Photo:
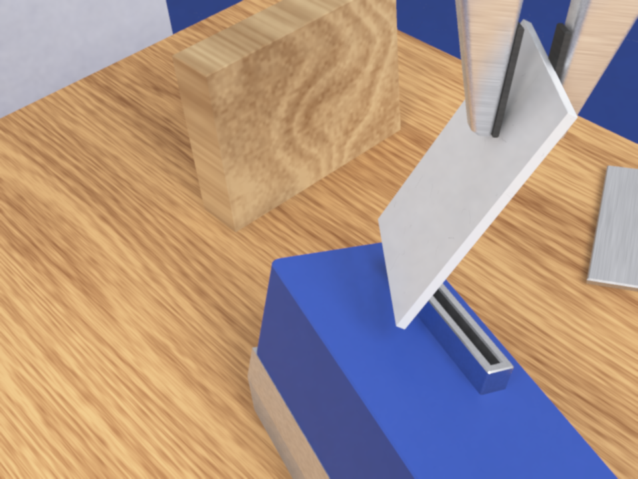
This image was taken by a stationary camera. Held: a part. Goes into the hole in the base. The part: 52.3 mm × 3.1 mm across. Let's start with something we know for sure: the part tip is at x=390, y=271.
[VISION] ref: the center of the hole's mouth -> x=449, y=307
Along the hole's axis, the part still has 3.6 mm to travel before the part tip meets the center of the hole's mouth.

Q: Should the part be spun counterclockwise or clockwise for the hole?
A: Counterclockwise
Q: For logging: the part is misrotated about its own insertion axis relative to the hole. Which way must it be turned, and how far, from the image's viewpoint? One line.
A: counterclockwise 21 degrees
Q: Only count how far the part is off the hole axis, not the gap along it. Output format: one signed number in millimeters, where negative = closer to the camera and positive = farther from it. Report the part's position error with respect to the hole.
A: 5.1
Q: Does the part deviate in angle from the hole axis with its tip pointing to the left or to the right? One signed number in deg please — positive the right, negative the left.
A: -19
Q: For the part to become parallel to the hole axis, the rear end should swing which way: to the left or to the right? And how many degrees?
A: left, 19°
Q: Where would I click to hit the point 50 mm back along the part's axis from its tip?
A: x=478, y=155
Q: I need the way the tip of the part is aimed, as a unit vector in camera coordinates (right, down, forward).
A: [-0.48, 0.70, 0.53]
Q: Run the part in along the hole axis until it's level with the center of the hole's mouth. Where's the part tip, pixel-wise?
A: x=387, y=279
